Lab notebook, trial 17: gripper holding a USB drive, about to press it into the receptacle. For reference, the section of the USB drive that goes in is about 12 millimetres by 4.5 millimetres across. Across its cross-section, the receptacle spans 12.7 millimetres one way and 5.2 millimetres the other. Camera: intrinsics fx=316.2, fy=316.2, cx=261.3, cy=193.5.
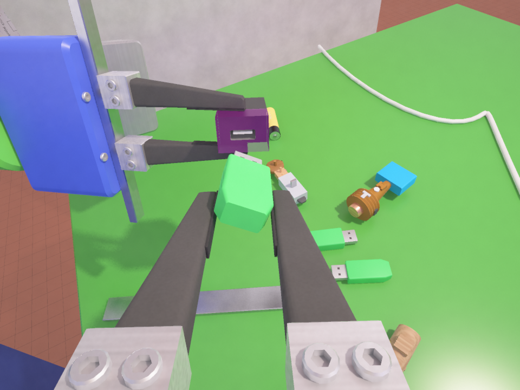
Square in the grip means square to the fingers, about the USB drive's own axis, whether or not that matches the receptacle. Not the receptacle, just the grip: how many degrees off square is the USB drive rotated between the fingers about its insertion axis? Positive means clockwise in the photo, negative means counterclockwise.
21.5°

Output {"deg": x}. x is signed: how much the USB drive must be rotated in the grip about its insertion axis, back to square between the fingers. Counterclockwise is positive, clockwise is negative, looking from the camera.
{"deg": 21.5}

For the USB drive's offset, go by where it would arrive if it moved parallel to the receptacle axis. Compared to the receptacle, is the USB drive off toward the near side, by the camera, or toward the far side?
Toward the far side, 1 mm.

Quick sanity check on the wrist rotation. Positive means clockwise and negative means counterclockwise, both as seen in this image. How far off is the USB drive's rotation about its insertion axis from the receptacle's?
22.2°

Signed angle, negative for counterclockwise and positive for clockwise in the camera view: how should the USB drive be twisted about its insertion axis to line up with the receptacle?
-22.2°

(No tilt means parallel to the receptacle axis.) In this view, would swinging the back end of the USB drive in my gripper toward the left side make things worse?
Yes

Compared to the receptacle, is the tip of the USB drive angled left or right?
Right.

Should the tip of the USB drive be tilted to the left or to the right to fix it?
The tip should be tilted to the left.

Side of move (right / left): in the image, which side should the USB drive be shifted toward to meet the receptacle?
Left

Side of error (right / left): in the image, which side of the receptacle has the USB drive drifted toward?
Right

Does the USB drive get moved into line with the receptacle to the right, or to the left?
left

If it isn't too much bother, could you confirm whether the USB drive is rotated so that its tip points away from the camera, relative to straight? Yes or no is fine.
Yes

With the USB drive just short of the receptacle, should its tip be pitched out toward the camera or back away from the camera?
Out toward the camera
